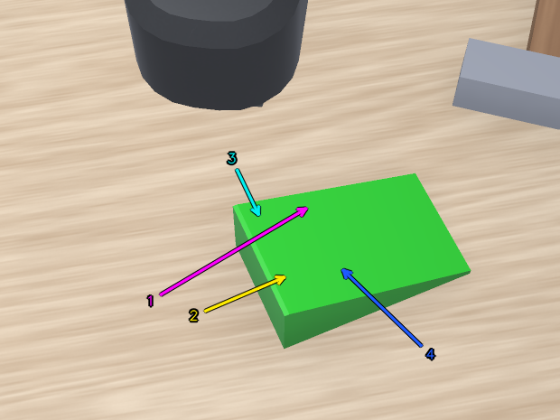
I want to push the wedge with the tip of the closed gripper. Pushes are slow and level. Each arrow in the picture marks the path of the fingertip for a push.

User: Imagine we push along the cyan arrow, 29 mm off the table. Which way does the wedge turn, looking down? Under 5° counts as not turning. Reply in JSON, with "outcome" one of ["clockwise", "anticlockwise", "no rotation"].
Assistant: {"outcome": "anticlockwise"}
